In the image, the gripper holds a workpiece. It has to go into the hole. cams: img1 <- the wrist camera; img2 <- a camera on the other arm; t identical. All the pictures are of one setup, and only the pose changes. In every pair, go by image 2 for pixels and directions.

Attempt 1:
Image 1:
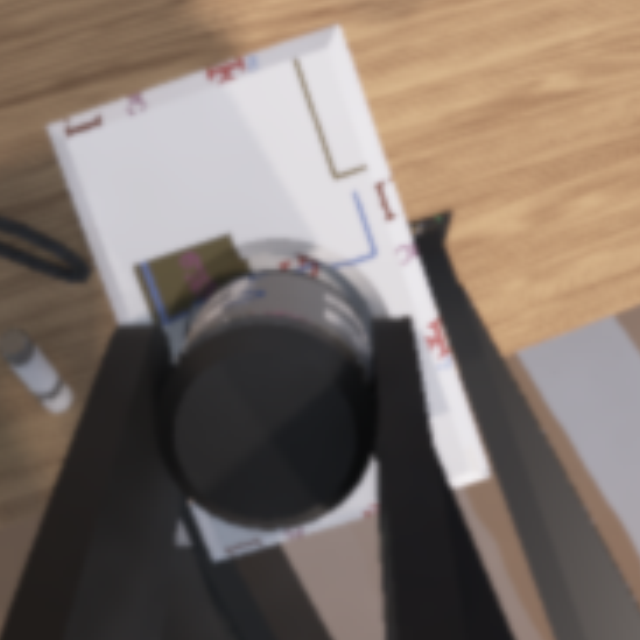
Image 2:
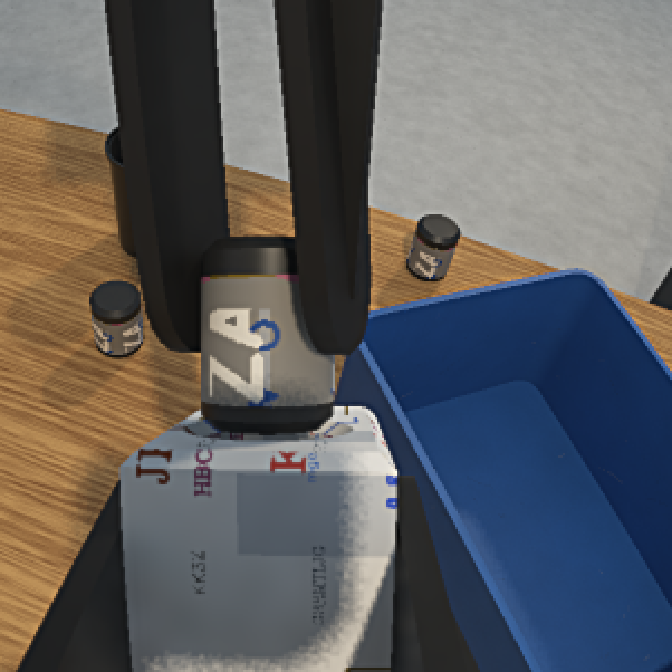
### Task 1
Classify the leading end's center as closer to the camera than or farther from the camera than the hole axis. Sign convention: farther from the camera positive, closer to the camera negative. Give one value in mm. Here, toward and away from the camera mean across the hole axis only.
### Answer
0.0
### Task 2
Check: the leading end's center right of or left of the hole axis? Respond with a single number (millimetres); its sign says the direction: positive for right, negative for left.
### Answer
0.0

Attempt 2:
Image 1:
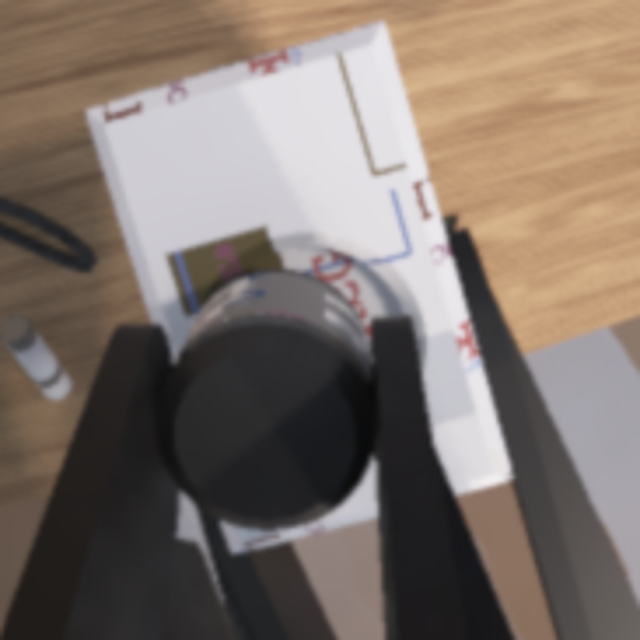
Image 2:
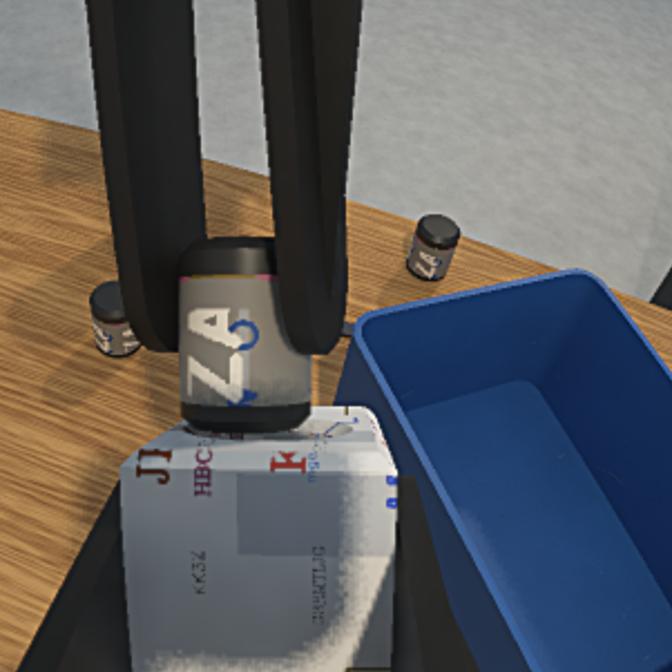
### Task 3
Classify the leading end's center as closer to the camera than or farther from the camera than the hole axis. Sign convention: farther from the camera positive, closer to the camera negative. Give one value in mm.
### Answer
0.8
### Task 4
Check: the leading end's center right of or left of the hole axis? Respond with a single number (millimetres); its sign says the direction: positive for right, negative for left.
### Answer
-3.4
